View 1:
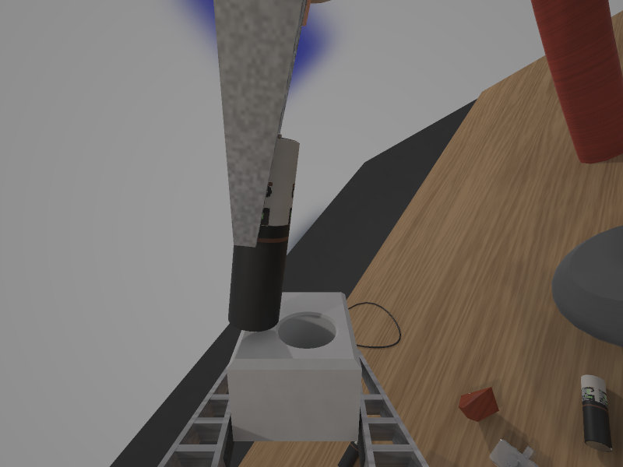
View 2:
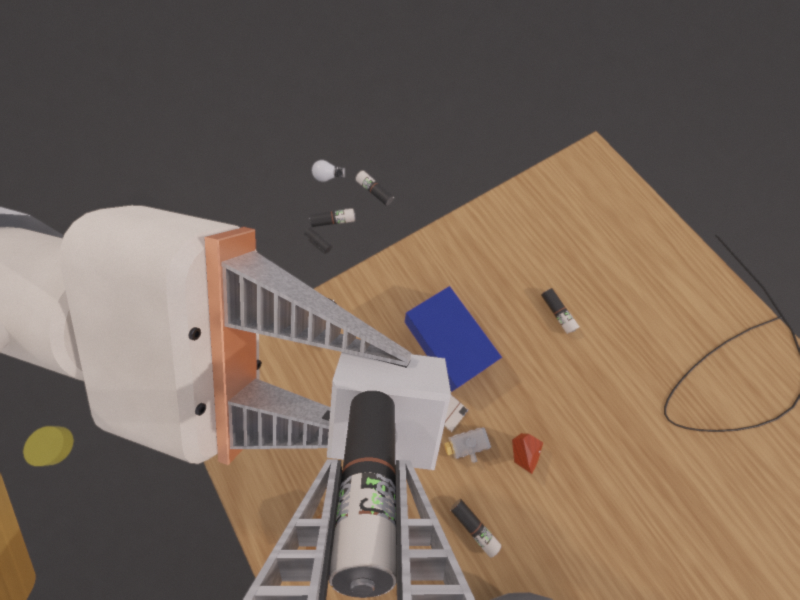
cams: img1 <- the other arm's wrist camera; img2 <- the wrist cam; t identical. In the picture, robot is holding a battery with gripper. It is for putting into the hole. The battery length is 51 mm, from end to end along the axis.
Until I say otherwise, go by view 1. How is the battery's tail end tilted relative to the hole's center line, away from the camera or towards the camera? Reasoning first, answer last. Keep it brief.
Tip at (253, 319)
30 mm back along its center line: (263, 216)
If it were straight, that would be at (247, 216)
The difference has a component of 1.1 px away from the camera
At about 0.88 px/mm, that's 1.1 / 0.88 = 1.2 mm
Its tail end leans asin(1.2 / 30) = 2° that way, so its tip points towards the camera
Answer: Away
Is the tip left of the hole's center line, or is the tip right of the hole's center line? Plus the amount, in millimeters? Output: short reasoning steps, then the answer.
Tip at (253, 319), hole at (307, 328)
Gap along the axis ≈ 3.5 mm
Pushed straight in, it lands at (254, 329)
Its miss has a component of 52.8 px left
Scale that way ≈ 3.47 px/mm
Offset = 52.8 / 3.47 = 15.2 mm
Answer: 15.2 mm left
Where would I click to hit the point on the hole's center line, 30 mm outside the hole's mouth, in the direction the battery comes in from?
(306, 229)
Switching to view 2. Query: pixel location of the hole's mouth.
(371, 435)
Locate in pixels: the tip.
(372, 406)
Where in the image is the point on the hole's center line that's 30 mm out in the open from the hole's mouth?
(361, 513)
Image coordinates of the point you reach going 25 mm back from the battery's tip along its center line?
(368, 475)
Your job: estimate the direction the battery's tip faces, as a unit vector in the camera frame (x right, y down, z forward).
[-0.02, -0.50, 0.87]
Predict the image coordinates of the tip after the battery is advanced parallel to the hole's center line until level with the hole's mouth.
(373, 399)
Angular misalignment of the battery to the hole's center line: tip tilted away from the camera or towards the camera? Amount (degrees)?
8° towards
